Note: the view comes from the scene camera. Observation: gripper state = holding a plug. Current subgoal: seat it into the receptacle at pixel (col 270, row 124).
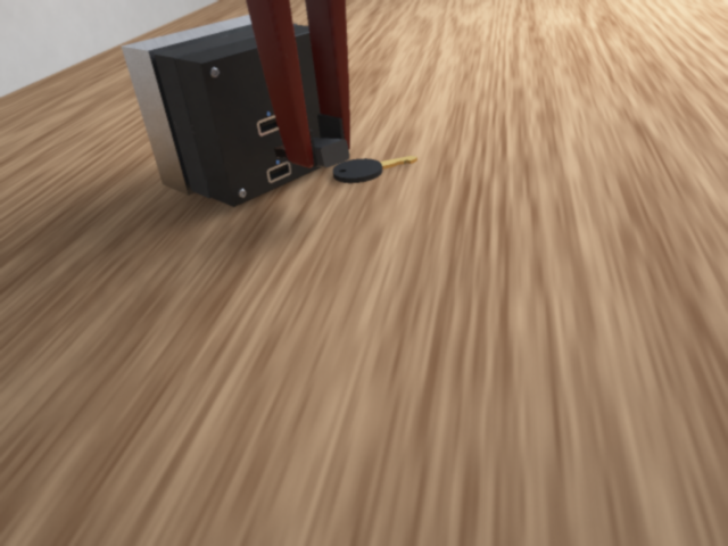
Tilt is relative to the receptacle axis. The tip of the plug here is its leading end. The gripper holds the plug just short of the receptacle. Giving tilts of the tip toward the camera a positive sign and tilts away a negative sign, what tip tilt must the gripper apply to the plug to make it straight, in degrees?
+10.0°
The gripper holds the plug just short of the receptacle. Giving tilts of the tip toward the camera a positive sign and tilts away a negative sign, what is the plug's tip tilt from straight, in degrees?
-10.0°
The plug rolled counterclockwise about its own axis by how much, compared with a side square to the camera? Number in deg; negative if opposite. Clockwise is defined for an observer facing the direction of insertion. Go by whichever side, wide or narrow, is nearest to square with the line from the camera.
21.1
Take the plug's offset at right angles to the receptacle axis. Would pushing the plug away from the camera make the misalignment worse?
Yes
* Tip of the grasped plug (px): (285, 149)
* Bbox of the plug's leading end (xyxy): [273, 141, 296, 157]
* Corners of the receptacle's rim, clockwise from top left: (258, 123), (279, 115), (281, 125), (260, 133)
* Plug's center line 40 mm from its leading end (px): (331, 153)
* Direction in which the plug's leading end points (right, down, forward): [-0.61, -0.20, 0.77]
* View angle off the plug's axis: 29.8°
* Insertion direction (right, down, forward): [-0.71, -0.31, 0.64]
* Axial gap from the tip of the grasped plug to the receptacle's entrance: 8.8 mm
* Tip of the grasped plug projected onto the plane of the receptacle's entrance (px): (274, 145)
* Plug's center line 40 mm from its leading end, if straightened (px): (341, 165)
